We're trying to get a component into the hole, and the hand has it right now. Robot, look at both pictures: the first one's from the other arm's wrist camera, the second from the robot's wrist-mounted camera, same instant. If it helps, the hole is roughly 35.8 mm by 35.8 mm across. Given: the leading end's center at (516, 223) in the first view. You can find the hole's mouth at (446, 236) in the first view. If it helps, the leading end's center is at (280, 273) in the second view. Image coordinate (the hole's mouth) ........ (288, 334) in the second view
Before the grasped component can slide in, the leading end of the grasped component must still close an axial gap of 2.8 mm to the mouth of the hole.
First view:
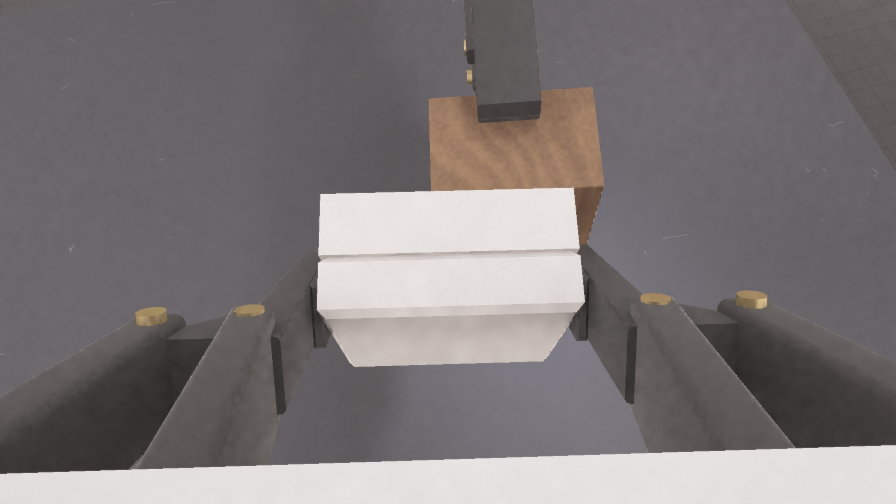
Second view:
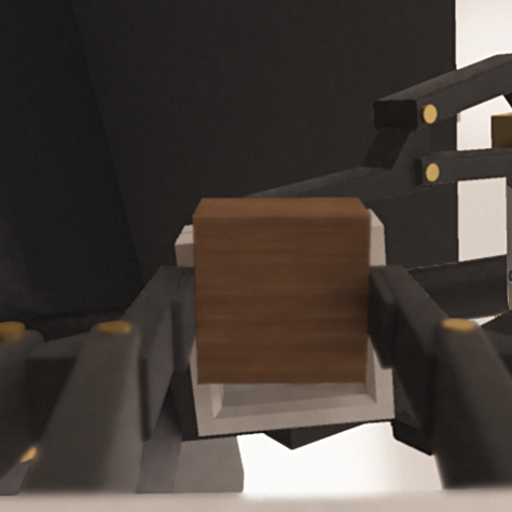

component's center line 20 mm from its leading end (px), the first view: (510, 144)
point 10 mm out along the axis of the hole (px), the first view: (445, 195)
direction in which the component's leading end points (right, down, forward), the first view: [0.03, 0.94, -0.34]
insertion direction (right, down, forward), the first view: [0.03, 0.94, -0.34]
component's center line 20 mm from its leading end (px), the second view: (282, 298)
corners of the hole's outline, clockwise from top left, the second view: (204, 267), (358, 253), (368, 397), (221, 410)
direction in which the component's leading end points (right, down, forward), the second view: [-0.03, -0.25, 0.97]
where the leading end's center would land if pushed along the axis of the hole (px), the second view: (280, 270)
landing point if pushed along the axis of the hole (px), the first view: (517, 235)
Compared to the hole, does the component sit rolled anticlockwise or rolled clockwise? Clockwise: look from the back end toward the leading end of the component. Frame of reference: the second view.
clockwise
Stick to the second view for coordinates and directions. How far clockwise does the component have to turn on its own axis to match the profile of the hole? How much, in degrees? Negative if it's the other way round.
-5
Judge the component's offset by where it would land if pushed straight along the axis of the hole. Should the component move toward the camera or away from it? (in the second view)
away
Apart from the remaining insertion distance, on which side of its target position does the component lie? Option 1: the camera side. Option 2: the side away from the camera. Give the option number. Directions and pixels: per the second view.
1
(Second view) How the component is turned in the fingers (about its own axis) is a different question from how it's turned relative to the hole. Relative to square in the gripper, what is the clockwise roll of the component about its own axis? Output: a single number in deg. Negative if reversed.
0
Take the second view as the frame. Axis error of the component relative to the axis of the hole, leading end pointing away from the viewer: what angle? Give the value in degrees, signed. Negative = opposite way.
0
